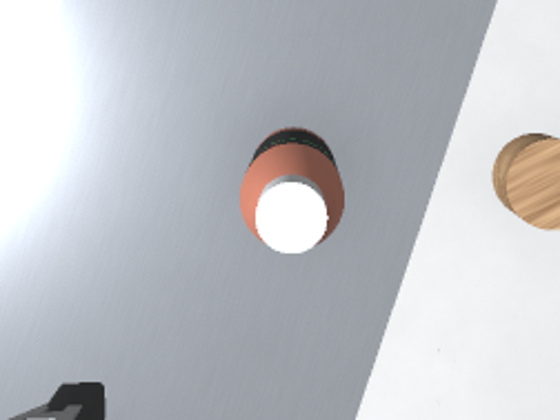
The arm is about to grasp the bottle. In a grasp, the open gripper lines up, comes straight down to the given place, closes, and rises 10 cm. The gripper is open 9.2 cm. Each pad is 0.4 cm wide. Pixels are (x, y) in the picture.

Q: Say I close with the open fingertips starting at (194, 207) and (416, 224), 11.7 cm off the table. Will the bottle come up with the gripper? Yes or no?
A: Yes
